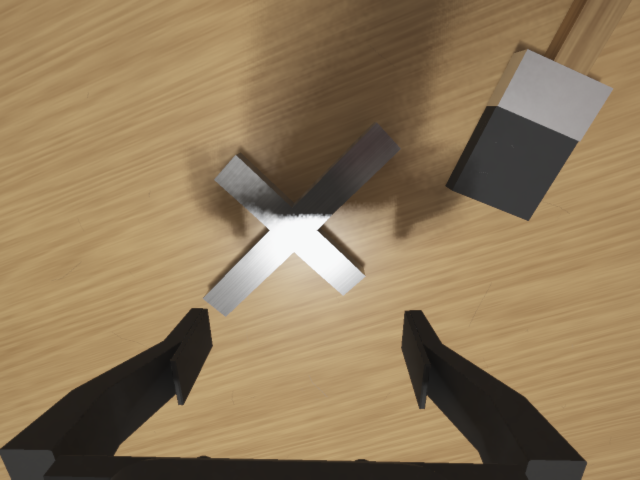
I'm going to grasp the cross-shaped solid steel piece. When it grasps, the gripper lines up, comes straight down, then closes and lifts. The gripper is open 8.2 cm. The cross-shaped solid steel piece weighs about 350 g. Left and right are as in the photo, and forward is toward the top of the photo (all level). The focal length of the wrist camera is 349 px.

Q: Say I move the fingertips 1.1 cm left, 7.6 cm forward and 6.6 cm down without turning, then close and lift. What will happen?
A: A finger hits the cross-shaped solid steel piece on the way in.

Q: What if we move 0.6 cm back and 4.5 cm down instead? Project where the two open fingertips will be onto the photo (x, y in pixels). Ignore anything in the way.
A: (237, 289) and (385, 290)

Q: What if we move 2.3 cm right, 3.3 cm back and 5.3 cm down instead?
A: (281, 323) and (418, 324)

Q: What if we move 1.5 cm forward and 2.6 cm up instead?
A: (181, 334) and (421, 337)

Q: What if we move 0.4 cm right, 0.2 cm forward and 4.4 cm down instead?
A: (242, 277) and (393, 277)
